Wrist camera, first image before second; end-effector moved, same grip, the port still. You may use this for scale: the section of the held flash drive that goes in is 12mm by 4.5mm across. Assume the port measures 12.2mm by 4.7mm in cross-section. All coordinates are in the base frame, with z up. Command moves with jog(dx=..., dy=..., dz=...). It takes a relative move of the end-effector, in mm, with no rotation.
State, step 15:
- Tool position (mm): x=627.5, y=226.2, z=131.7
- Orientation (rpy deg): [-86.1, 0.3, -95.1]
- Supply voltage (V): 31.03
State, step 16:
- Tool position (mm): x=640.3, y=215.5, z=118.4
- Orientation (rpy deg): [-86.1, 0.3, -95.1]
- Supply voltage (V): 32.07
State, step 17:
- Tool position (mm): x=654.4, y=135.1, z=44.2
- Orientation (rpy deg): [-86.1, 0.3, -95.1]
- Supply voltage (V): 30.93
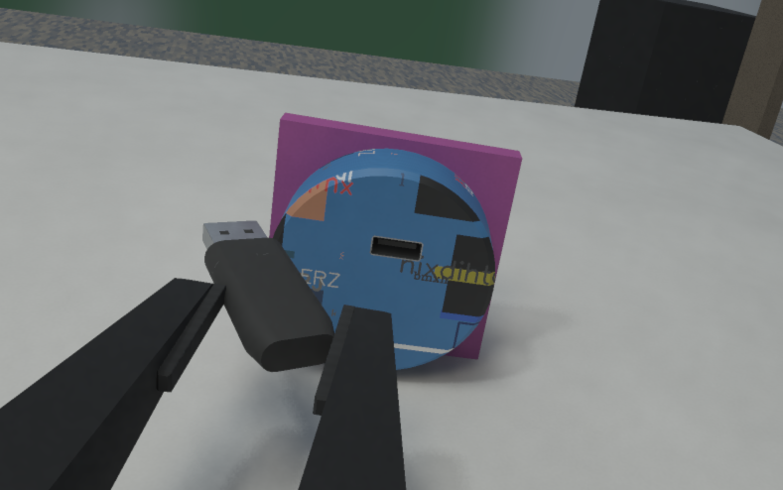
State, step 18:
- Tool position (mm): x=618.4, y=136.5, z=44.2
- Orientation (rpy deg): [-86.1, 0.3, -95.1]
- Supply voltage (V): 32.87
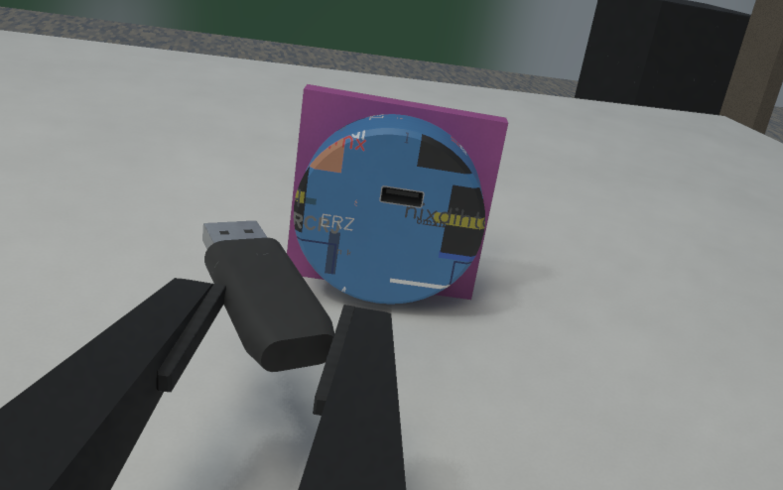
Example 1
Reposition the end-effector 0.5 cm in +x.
jog(dx=5.0, dy=0.0, dz=0.0)
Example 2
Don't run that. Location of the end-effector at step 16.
x=640.3, y=215.5, z=118.4
